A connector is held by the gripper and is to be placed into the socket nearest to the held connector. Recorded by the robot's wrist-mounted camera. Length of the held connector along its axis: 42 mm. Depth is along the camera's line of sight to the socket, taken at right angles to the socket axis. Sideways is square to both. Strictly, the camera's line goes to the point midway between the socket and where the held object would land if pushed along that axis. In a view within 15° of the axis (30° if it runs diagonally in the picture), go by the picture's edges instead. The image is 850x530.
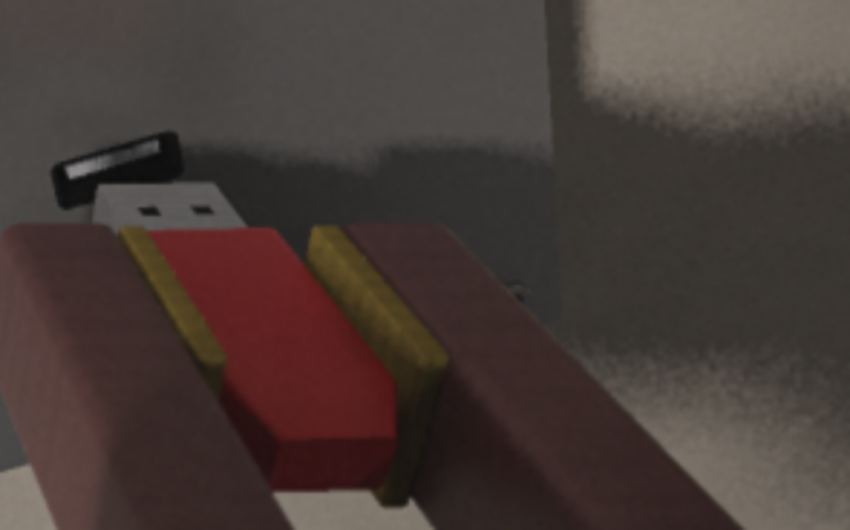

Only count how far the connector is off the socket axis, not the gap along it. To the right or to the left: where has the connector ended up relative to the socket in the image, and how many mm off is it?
To the right, 1.3 mm
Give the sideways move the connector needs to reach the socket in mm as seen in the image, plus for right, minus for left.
-1.3 mm
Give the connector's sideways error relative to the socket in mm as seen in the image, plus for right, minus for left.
+1.3 mm
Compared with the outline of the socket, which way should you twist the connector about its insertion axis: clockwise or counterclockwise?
Twist it counterclockwise.
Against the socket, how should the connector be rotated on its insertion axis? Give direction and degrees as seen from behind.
Anticlockwise 19°
